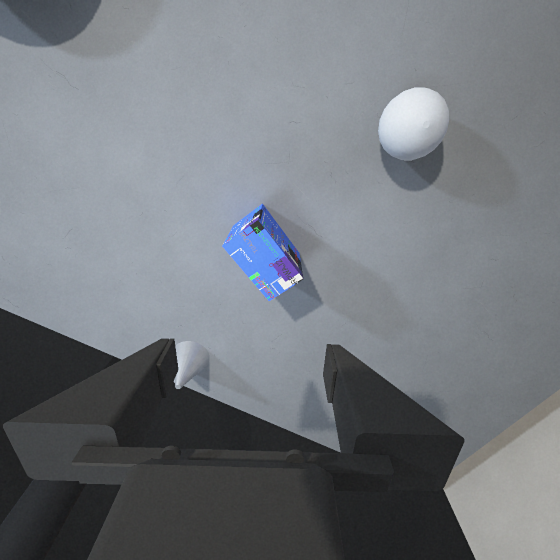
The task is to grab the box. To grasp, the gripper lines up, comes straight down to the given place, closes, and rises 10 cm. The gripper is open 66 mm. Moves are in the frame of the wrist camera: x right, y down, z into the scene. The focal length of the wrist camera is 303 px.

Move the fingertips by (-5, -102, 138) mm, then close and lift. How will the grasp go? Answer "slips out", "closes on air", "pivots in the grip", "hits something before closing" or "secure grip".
slips out

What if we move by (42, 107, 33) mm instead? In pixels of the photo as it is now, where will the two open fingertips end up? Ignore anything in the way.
(273, 533) and (391, 536)

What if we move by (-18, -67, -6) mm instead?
(130, 200) and (285, 206)

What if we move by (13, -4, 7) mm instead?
(210, 341) and (350, 346)

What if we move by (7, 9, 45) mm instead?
(214, 350) and (325, 354)

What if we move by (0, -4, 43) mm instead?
(201, 329) and (313, 333)

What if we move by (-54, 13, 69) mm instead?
(131, 348) and (229, 352)

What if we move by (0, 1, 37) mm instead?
(199, 340) and (315, 344)

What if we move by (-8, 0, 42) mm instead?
(186, 336) and (299, 340)
